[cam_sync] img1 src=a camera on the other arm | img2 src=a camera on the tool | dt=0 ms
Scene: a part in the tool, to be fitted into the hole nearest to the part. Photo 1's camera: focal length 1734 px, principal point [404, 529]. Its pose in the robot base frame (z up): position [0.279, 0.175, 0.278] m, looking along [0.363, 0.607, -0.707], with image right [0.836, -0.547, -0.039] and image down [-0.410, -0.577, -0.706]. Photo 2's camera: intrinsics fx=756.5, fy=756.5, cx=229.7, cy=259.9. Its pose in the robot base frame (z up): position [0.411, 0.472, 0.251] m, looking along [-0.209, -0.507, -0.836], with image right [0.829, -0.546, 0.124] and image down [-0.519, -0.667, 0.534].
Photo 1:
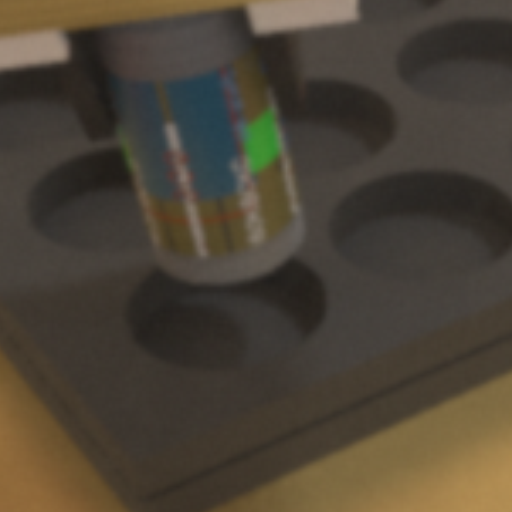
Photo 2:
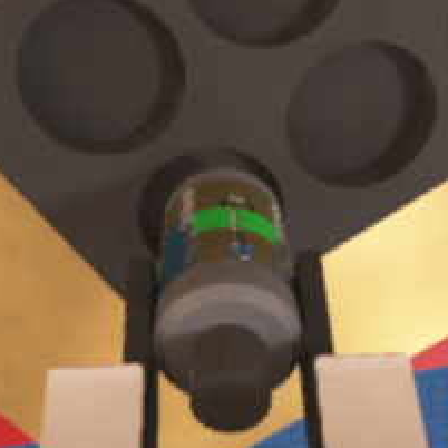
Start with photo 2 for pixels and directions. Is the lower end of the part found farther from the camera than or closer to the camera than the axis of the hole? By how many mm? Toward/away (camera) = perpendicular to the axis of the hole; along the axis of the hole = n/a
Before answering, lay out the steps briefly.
Photo 2: leading end at [222, 217], hole at [211, 215]
Photo 1: leading end at [232, 248], hole at [226, 305]
Let g be the gap along the axis, d the offset away from photo 2's camera, and s the offset to the right in photo 2
s ≈ 2.3 mm
In photo 2 it looks 0.9 mm out along the axis: 0.49 g + 0.87 d - 0.01 s = 0.9
In photo 1 it looks 9.3 mm out along the axis: 0.8 g - 0.6 d + 0.01 s = 9.3
Solving: g = 8.7 mm, d = -3.8 mm
Answer: closer, 3.8 mm

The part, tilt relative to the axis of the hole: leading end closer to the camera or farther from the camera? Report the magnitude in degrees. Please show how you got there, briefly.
If it were straight, the part would be seen about 30° from end-on
It's seen about 28° from end-on
Its rear end leans 30 - 28 = 2° closer to the camera, so its leading end points farther from the camera
Answer: farther, 2 degrees

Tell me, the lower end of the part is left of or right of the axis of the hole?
right

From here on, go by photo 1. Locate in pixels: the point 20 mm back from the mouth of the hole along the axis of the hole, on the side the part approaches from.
[212, 207]

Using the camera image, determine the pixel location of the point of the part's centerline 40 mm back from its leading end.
[179, 31]

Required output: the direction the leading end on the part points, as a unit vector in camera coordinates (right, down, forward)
[0.13, 0.72, 0.68]

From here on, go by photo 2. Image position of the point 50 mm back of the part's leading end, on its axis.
[228, 360]

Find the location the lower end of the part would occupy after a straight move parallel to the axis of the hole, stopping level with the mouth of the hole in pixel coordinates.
[218, 198]

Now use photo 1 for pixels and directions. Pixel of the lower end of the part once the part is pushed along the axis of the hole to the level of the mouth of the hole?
[237, 290]

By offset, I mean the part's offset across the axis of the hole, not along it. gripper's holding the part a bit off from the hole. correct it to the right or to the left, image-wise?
to the left

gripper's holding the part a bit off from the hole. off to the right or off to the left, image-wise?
to the right
